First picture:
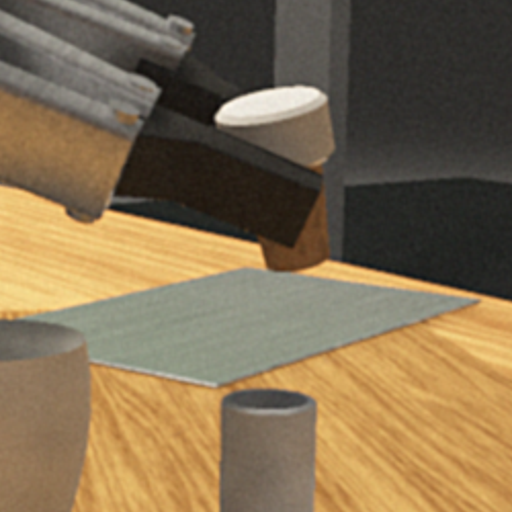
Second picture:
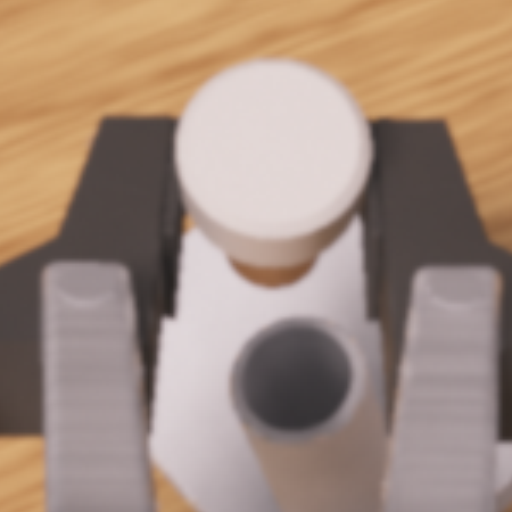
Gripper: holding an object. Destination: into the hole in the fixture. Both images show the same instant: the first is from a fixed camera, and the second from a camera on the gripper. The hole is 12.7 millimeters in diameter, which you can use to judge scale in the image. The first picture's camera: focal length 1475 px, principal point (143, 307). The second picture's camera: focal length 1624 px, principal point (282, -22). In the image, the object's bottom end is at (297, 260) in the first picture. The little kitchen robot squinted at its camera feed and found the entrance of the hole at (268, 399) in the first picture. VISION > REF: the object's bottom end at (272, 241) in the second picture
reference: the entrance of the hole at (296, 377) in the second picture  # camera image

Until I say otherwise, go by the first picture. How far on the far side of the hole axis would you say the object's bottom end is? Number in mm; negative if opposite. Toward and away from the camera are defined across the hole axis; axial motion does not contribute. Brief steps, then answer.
The first picture: lower end at (297, 260), hole at (268, 399)
The second picture: lower end at (272, 241), hole at (296, 377)
Let g be the gap along the axis, d the offset away from the first picture's camera, and s the offset to the right in the first picture
s ≈ 4.0 mm
In the first picture it looks 22.1 mm out along the axis: 0.97 g + 0.26 d = 22.1
In the second picture it looks 2.7 mm across the axis (right is positive): -0.96 d + 0.28 s = 2.7
Solving: g = 23.2 mm, d = -1.6 mm
Answer: -1.6

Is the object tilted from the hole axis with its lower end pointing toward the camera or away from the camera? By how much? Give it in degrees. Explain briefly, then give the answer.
If it were straight, the object would be seen about 80° from end-on
It's seen about 71° from end-on
Its upper end leans 80 - 71 = 9° toward the camera, so its lower end points away from the camera
Answer: 9° away

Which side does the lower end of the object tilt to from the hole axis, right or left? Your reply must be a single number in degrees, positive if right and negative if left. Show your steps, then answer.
Lower end at (297, 260)
20 mm back along its center line: (276, 139)
If it were straight, that would be at (301, 133)
The difference has a component of 24.4 px left
At about 6.5 px/mm, that's 24.4 / 6.5 = 3.8 mm
Its upper end leans asin(3.8 / 20) = 11° that way, so its lower end points right
Answer: 11

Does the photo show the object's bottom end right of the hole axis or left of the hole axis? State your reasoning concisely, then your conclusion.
Lower end at (297, 260), hole at (268, 399)
Gap along the axis ≈ 23.3 mm
Pushed straight in, it lands at (293, 403)
Its miss has a component of 24.8 px right
Scale that way ≈ 6.2 px/mm
Offset = 24.8 / 6.2 = 4.0 mm
Answer: right
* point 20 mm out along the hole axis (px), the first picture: (271, 278)
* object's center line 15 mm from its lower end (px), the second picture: (273, 187)
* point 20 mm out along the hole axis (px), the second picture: (264, 293)
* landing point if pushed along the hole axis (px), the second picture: (309, 343)
